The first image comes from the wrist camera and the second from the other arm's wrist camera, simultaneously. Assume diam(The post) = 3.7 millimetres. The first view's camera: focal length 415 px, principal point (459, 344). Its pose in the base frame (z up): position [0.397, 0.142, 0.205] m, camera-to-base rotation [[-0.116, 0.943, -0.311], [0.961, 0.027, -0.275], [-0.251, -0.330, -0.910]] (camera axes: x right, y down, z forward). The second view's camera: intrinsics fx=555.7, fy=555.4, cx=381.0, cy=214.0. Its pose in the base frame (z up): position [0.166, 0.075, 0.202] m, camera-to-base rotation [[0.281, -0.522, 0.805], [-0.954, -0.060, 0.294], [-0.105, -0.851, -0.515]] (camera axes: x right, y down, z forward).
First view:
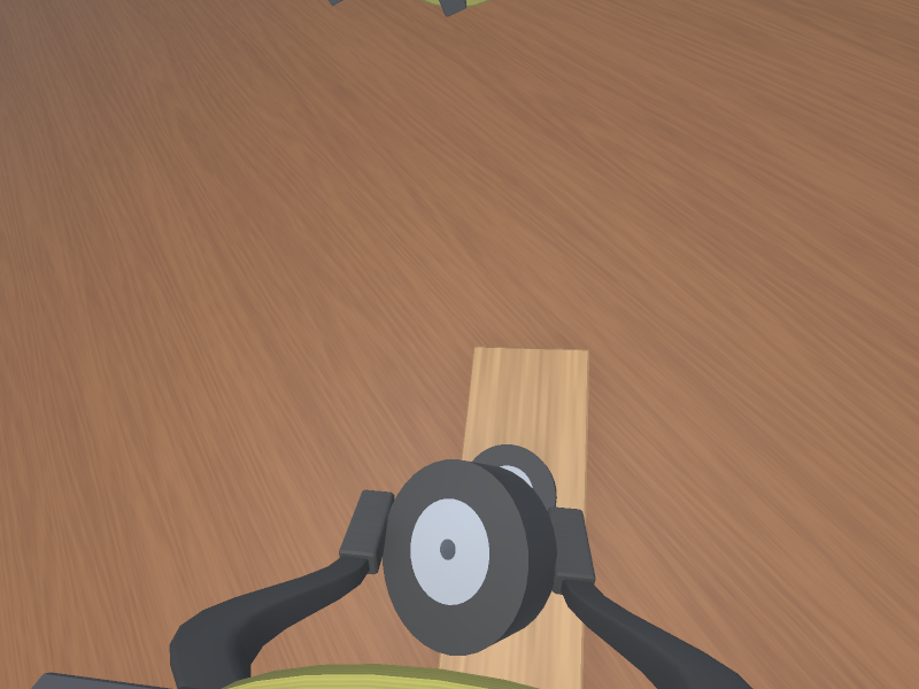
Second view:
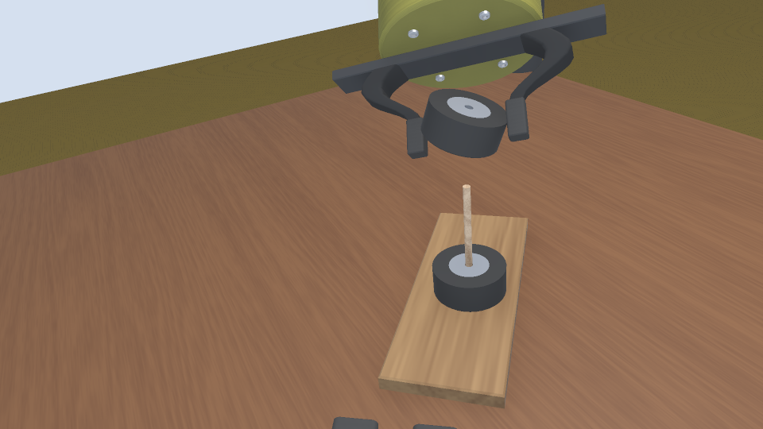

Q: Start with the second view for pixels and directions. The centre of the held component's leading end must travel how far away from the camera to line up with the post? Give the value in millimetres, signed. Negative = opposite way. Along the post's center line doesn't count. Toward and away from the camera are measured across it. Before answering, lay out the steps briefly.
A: Leading end at (458, 137), post at (466, 186)
Gap along the axis ≈ 19.7 mm
Pushed straight on, it lands at (460, 174)
Its miss has a component of 12.5 px further from the camera
Scale that way ≈ 0.96 px/mm
Offset = 12.5 / 0.96 = 13.0 mm
Answer: -13.0

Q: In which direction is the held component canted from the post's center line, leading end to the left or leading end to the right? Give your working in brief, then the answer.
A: Leading end at (458, 137)
10 mm back along its center line: (464, 119)
If it were straight, that would be at (458, 118)
The difference has a component of 6.7 px to the right
At about 2.14 px/mm, that's 6.7 / 2.14 = 3.1 mm
Its rear end leans asin(3.1 / 10) = 18° that way, so its leading end points to the left
Answer: Left

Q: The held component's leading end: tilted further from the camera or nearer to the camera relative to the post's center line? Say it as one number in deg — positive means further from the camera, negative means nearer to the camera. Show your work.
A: Leading end at (458, 137)
10 mm back along its center line: (464, 119)
If it were straight, that would be at (458, 118)
The difference has a component of 0.4 px nearer to the camera
At about 0.8 px/mm, that's 0.4 / 0.8 = 0.5 mm
Its rear end leans asin(0.5 / 10) = 3° that way, so its leading end points further from the camera
Answer: 3

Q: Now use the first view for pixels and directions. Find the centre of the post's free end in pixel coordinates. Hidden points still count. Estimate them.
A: (484, 491)

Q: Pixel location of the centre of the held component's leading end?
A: (484, 544)

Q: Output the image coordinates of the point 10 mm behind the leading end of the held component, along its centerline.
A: (463, 547)

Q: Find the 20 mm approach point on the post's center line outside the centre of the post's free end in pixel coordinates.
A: (469, 490)

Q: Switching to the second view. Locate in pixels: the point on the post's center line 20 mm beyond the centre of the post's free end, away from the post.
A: (465, 148)

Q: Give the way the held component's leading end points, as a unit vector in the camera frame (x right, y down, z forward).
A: [-0.21, 0.79, 0.57]

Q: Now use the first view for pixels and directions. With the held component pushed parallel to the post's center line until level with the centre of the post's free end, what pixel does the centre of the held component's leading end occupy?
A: (497, 537)
